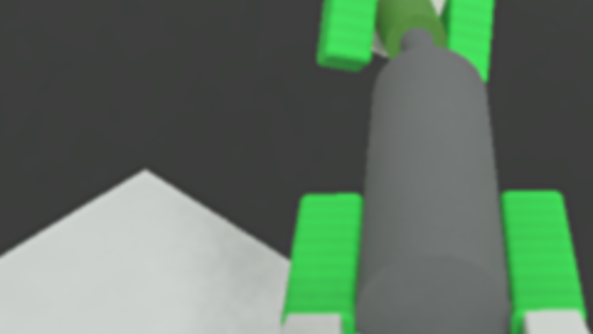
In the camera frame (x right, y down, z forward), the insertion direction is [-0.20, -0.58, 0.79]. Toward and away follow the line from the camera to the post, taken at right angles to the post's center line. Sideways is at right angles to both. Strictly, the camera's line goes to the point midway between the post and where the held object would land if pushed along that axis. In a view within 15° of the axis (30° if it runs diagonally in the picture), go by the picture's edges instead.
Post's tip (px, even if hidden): [426, 64]
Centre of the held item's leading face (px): [429, 96]
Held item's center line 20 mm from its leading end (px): [430, 169]
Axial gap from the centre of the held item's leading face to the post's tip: 10 mm
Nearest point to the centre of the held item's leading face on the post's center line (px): [440, 95]
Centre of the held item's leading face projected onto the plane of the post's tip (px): [415, 65]

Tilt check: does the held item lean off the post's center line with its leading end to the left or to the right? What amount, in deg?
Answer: 10° right

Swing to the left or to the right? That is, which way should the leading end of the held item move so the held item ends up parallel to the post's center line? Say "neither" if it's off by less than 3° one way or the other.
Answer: Left
